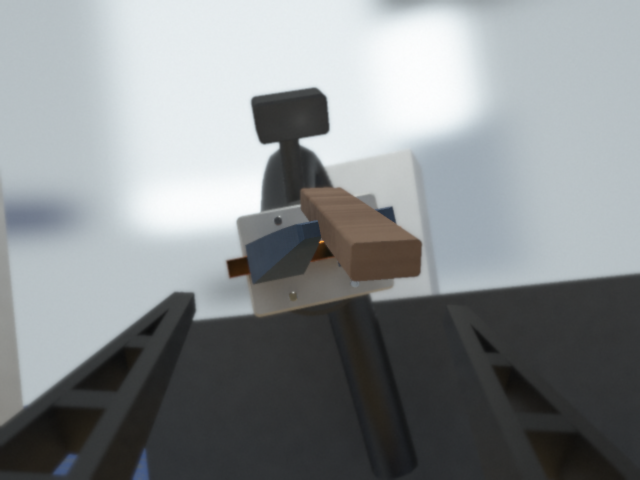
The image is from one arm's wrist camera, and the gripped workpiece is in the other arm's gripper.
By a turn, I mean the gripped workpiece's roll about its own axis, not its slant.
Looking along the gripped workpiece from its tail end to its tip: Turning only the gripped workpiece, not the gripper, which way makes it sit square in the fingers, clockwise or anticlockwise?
Clockwise
